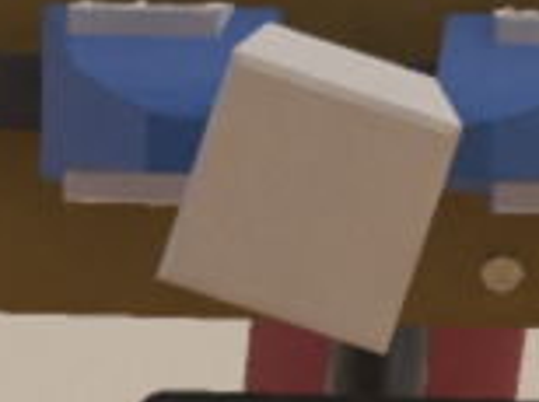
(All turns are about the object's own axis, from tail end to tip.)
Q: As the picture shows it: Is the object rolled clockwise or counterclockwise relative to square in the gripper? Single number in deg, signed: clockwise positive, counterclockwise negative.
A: 18
